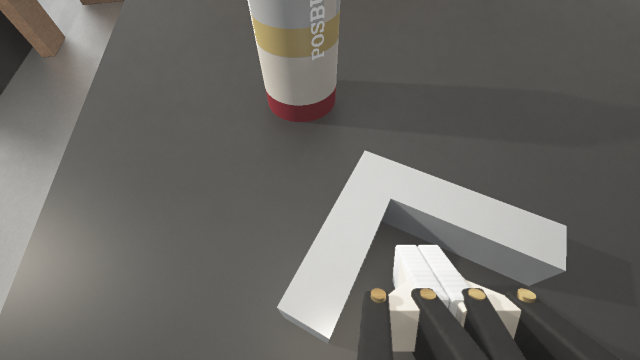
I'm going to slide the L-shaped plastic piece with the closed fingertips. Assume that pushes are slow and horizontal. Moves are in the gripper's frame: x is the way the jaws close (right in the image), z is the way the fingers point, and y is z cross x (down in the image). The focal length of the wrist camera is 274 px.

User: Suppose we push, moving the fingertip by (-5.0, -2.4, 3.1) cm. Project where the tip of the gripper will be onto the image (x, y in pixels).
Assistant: (301, 187)

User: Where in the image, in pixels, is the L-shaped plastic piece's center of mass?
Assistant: (402, 230)

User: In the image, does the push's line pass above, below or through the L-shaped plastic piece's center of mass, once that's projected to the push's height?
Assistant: Below it

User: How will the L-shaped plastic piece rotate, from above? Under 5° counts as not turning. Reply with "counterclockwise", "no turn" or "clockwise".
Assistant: clockwise
